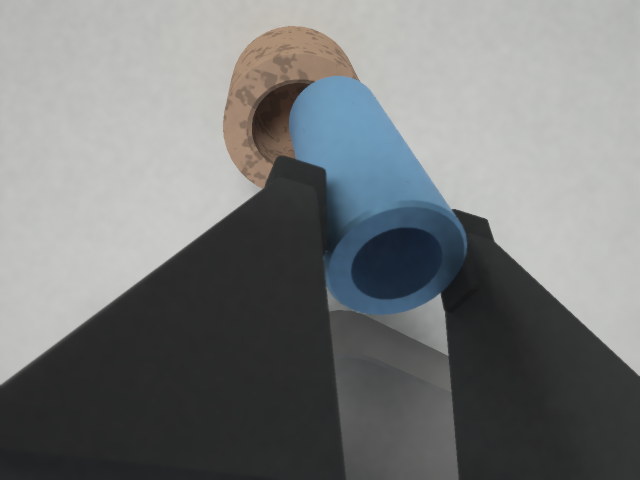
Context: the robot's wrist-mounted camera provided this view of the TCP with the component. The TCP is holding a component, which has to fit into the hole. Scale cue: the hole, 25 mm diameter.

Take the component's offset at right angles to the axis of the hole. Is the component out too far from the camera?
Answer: No
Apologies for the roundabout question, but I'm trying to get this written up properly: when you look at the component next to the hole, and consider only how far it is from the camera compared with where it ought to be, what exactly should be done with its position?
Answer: Move it farther from the camera
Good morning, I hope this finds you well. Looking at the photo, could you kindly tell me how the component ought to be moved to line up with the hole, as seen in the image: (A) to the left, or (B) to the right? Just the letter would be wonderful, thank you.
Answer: A
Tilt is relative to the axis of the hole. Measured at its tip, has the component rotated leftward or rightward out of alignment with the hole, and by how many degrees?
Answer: Leftward, 3°
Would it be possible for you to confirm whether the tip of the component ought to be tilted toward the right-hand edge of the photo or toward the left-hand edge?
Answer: It ought to be tilted toward the right-hand edge.
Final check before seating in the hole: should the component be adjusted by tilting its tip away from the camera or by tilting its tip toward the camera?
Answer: It should be adjusted by tilting its tip 2° away from the camera.
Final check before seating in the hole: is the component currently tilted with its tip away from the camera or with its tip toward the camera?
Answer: It is tilted with its tip 2° toward the camera.
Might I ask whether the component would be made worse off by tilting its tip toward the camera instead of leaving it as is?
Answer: Yes
